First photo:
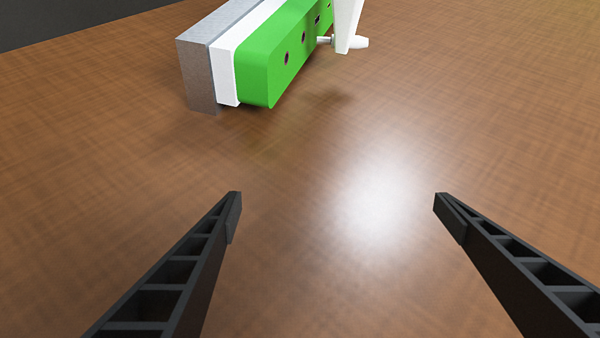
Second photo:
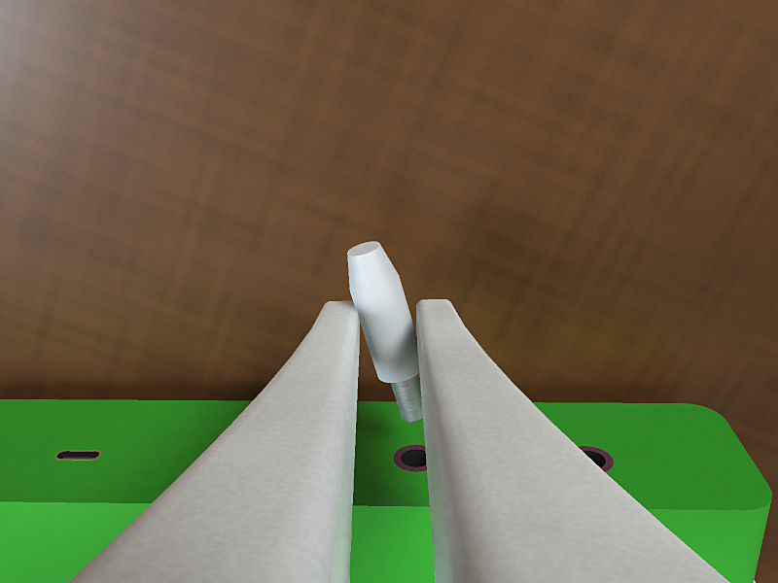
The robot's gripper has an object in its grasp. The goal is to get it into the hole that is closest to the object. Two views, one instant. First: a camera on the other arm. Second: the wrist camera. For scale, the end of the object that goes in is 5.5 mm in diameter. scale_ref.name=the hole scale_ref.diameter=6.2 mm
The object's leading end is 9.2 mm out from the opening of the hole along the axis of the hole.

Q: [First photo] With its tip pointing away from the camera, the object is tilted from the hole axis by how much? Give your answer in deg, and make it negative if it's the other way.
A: -13
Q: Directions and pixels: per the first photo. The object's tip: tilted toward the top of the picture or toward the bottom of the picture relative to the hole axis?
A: Down
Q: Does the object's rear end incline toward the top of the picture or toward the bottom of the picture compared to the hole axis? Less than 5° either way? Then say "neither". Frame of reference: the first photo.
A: Up
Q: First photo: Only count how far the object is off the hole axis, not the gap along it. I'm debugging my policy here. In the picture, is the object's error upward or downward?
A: Downward
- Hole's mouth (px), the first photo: x=303, y=37
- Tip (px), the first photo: x=315, y=40
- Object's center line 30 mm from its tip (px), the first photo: x=358, y=42
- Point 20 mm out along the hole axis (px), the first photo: x=330, y=41
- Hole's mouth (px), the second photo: x=416, y=458
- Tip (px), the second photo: x=416, y=416
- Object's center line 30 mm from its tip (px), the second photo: x=373, y=280
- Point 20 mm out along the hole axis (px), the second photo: x=416, y=370
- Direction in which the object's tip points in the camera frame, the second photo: [0.27, 0.89, 0.38]
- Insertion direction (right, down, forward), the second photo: [0.02, 0.92, 0.40]
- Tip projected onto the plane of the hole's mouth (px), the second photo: x=416, y=456
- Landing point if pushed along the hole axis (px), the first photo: x=303, y=38
